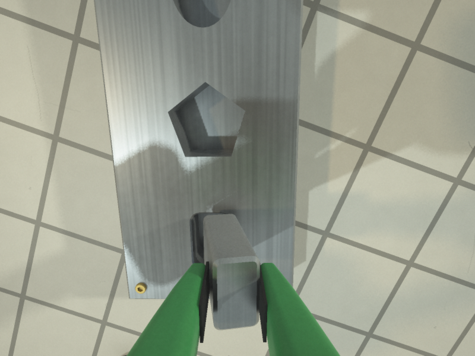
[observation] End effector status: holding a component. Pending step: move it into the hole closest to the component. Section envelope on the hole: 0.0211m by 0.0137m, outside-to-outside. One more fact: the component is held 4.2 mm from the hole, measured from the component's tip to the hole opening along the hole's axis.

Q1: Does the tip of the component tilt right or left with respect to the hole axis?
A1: left
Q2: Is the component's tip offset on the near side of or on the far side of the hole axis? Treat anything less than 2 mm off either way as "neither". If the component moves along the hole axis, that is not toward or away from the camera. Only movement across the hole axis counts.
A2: near side
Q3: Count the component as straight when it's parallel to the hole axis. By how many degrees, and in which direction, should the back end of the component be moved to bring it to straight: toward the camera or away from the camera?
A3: 6°, away from the camera
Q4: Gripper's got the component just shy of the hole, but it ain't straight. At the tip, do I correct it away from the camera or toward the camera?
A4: Toward
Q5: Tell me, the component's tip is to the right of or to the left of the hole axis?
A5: right
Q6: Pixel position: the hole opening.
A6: (211, 241)
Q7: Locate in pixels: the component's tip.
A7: (219, 239)
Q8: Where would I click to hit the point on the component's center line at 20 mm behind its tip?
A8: (228, 267)
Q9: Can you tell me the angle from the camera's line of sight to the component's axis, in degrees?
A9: 24
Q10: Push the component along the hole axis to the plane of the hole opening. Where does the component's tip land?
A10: (220, 234)
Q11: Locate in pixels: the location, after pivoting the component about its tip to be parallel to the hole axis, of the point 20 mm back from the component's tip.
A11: (213, 272)
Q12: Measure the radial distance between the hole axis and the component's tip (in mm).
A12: 4.5
